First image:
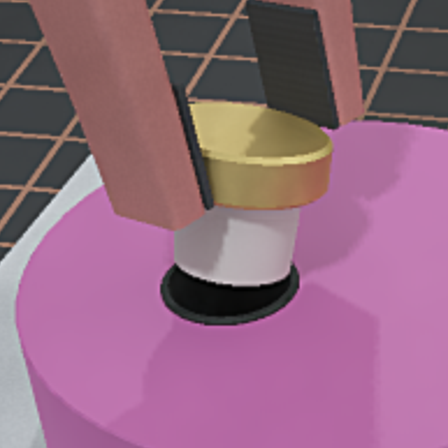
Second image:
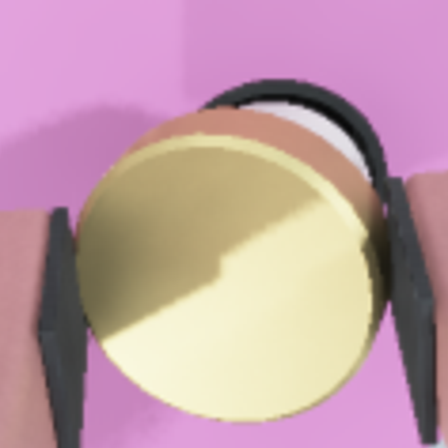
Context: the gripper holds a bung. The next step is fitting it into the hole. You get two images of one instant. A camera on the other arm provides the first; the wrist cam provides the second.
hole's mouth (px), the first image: [229, 280]
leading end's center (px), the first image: [232, 262]
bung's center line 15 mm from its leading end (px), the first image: [238, 192]
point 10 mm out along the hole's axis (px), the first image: [223, 239]
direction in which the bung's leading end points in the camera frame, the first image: [-0.16, 0.86, 0.48]
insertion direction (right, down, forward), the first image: [0.01, 0.73, 0.68]
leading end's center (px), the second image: [278, 190]
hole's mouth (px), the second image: [276, 187]
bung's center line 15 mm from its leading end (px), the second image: [248, 239]
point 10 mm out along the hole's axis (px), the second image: [281, 217]
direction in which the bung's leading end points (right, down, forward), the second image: [0.30, -0.38, 0.88]
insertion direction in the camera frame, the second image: [0.02, -0.37, 0.93]
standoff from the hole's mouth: 5 mm
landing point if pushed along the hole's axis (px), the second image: [275, 176]
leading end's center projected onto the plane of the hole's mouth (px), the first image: [235, 283]

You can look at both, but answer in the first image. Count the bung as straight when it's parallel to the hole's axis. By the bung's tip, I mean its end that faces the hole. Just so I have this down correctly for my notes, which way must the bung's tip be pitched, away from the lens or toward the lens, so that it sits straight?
Away

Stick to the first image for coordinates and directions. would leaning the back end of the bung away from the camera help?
no
